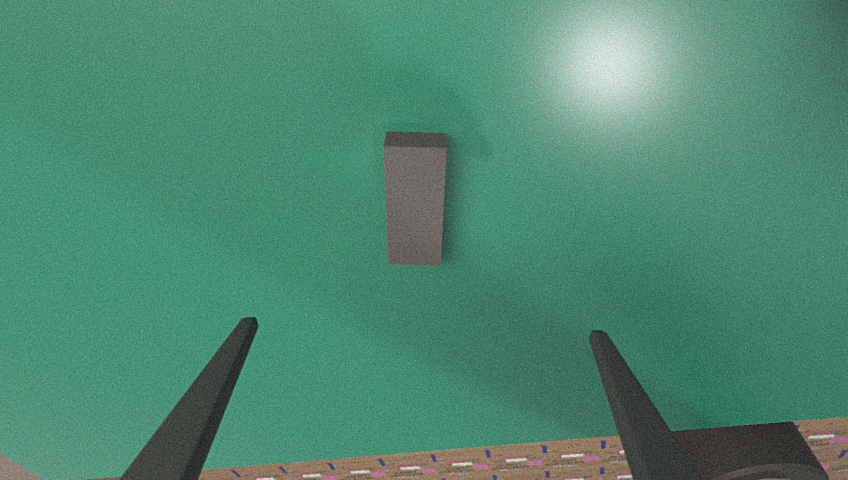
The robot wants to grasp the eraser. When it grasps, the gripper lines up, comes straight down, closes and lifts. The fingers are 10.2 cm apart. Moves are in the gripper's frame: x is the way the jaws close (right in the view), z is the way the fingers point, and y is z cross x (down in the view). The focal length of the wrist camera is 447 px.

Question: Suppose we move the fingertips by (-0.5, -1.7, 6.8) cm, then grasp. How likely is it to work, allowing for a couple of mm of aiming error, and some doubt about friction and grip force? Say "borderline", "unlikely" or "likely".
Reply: likely
